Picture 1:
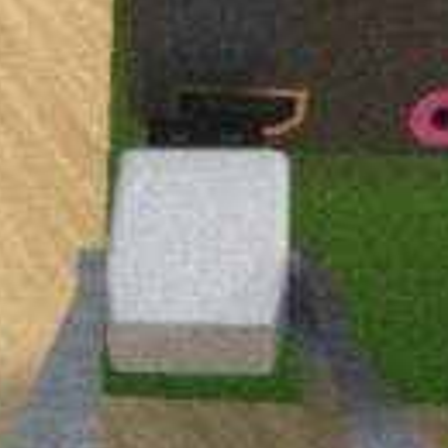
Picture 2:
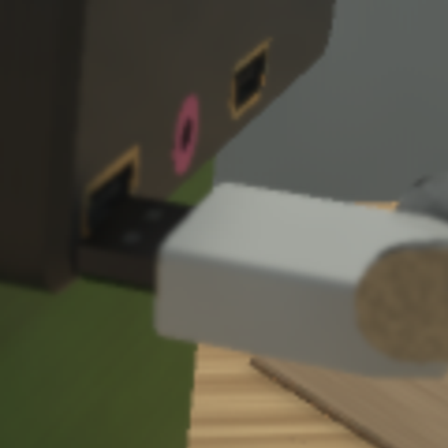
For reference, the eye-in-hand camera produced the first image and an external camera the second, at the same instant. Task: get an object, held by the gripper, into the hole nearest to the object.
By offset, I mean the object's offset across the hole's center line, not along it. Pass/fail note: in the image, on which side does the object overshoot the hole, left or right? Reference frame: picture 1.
Left
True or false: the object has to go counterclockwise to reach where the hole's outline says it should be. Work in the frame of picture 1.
False.
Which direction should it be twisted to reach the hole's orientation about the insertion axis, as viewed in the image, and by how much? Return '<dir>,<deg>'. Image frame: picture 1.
clockwise,5
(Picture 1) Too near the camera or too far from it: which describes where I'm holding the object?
Too far from it.
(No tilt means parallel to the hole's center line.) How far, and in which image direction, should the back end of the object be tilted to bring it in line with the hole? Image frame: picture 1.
2° to the right
